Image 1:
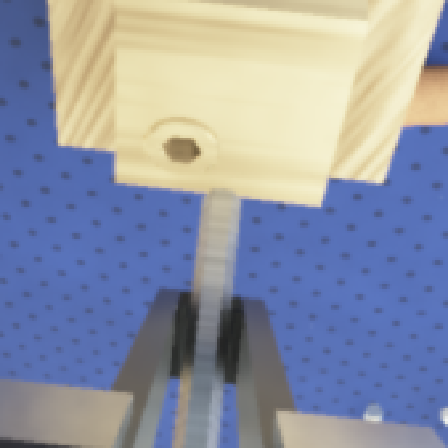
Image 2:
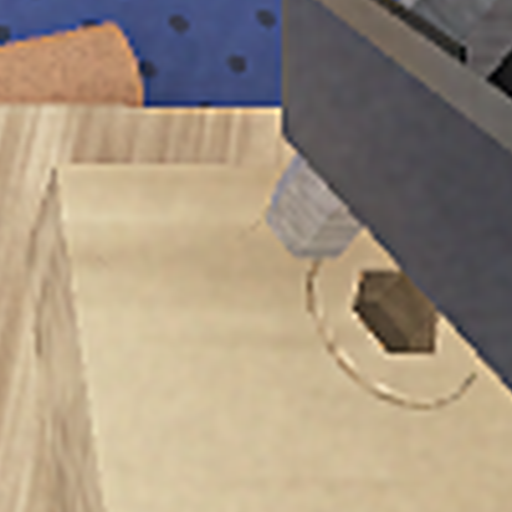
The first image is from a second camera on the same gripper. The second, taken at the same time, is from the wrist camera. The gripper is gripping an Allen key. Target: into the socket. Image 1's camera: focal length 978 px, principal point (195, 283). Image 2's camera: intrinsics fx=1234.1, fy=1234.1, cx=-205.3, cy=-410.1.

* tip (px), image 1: (222, 197)
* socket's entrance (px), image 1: (181, 150)
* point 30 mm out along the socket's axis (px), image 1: (163, 274)
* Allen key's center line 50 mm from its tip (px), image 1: (197, 424)
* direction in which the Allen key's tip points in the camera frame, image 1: [0.10, -0.81, 0.58]
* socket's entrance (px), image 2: (398, 309)
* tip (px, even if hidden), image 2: (304, 223)
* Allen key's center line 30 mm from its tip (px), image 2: (414, 74)
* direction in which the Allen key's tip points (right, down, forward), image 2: [0.00, 0.73, 0.68]
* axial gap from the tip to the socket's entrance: 6 mm
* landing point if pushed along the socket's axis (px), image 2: (285, 249)
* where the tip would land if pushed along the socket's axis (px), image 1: (224, 173)
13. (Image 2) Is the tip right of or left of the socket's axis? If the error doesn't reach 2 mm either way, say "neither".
left
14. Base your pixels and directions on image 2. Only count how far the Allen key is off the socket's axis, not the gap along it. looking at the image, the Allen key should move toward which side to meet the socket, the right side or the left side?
the right side
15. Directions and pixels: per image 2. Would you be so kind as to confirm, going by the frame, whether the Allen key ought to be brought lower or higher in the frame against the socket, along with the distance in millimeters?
Lower, 5 mm
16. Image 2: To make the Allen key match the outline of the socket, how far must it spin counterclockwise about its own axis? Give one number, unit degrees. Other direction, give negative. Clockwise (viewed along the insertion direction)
-0.6
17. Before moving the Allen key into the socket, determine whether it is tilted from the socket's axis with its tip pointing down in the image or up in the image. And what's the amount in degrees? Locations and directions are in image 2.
up, 0.4 degrees
